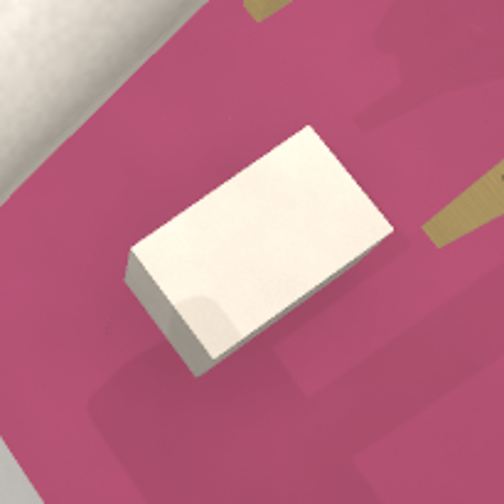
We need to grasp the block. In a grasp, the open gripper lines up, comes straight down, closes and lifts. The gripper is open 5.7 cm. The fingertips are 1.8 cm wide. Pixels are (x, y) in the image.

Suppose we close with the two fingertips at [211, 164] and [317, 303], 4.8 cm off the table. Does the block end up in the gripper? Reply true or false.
false
